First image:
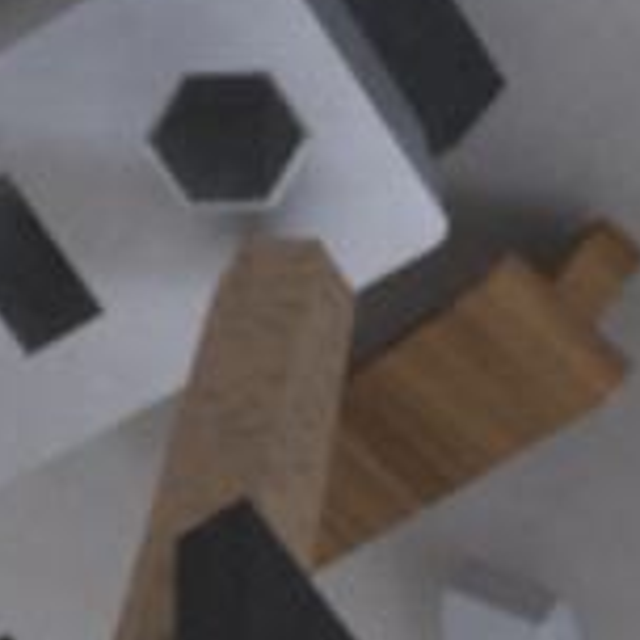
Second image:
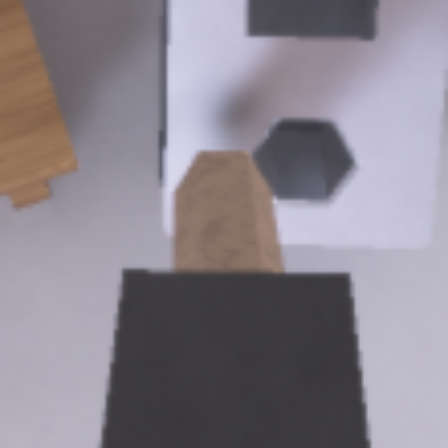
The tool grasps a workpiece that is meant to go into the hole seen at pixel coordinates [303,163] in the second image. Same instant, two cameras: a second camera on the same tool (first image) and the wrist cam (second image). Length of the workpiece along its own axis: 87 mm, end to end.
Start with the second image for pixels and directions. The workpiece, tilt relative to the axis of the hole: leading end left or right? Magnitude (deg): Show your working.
Leading end at (222, 189)
20 mm back along its center line: (226, 242)
If it were straight, that would be at (220, 261)
The difference has a component of 6.7 px right
At about 7.52 px/mm, that's 6.7 / 7.52 = 0.9 mm
Its back end leans asin(0.9 / 20) = 3° that way, so its leading end points left
So: left, 3°

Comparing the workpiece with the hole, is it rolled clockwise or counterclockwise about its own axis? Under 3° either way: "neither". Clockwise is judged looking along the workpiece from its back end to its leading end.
neither

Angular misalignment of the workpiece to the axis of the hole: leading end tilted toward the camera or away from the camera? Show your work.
If it were straight, the workpiece would be seen about 28° from end-on
It's seen about 20° from end-on
Its back end leans 28 - 20 = 8° toward the camera, so its leading end points away from the camera
So: away

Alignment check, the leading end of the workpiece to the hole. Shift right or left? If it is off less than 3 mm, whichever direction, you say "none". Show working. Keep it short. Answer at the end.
Leading end at (222, 189), hole at (303, 163)
Gap along the axis ≈ 11.6 mm
Pushed straight in, it lands at (223, 153)
Its miss has a component of 79.8 px left
Scale that way ≈ 6.64 px/mm
Offset = 79.8 / 6.64 = 12.0 mm
So: right

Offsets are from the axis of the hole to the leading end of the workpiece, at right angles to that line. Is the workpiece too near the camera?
Yes
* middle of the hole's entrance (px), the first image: (227, 142)
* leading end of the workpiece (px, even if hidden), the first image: (284, 290)
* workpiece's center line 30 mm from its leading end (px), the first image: (248, 452)
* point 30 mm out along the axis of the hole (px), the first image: (232, 267)
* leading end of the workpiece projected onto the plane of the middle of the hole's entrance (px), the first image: (280, 242)

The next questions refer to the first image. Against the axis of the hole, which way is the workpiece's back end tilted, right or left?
left

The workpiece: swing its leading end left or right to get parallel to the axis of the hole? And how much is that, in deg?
left, 8°
